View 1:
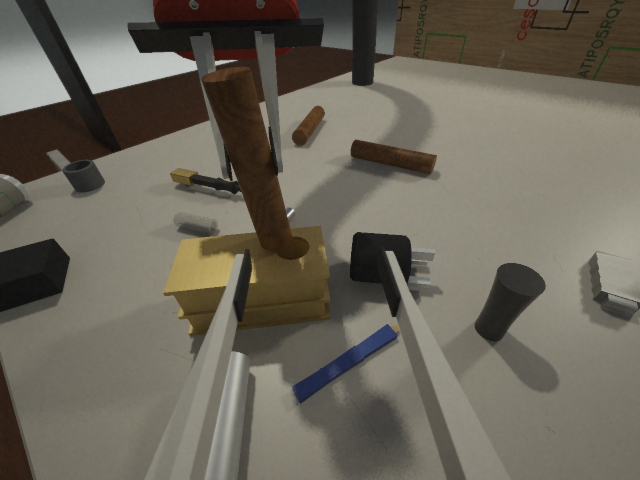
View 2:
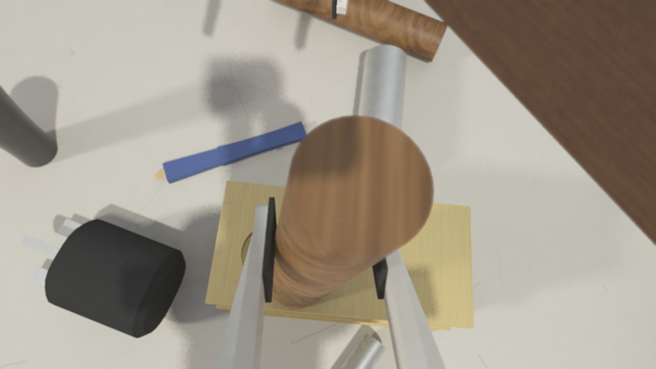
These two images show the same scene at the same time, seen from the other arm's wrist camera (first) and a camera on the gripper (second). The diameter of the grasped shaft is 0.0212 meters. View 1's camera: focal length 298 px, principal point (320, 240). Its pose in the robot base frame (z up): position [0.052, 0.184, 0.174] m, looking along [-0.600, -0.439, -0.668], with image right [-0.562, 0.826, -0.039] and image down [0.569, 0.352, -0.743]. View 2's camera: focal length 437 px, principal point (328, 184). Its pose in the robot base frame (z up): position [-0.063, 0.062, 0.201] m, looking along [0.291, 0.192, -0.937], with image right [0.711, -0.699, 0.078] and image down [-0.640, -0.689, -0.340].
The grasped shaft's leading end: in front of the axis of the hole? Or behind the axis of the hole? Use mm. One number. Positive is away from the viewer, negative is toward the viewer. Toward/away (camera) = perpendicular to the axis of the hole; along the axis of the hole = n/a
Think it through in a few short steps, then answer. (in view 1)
Tip at (276, 239), hole at (292, 247)
Gap along the axis ≈ 1.7 mm
Pushed straight in, it lands at (276, 241)
Its miss has a component of 8.8 px away from the viewer
Scale that way ≈ 1.05 px/mm
Offset = 8.8 / 1.05 = 8.4 mm
=> 8.4
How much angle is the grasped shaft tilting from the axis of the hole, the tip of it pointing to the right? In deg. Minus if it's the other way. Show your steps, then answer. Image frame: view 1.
Tip at (276, 239)
50 mm back along its center line: (255, 170)
If it were straight, that would be at (263, 169)
The difference has a component of 8.1 px to the left
At about 1.91 px/mm, that's 8.1 / 1.91 = 4.2 mm
Its rear end leans asin(4.2 / 50) = 5° that way, so its tip points to the right
=> 5
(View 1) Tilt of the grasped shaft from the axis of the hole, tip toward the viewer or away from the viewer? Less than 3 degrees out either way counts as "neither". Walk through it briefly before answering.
If it were straight, the grasped shaft would be seen about 49° from end-on
It's seen about 49° from end-on
Its rear end leans 49 - 49 = 0°
=> neither
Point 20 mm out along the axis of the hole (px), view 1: (289, 222)
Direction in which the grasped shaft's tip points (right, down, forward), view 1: [0.12, 0.73, 0.68]
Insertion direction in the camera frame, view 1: [0.04, 0.74, 0.67]
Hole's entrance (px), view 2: (271, 253)
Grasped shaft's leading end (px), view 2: (297, 277)
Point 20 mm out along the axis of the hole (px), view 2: (268, 241)
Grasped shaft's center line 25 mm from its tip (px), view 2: (305, 265)
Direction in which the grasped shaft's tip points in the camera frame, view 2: [-0.16, 0.34, 0.93]
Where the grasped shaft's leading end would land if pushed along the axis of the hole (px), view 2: (297, 277)
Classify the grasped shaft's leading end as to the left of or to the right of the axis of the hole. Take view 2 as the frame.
Right
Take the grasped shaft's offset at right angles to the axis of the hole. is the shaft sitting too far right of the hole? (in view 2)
yes
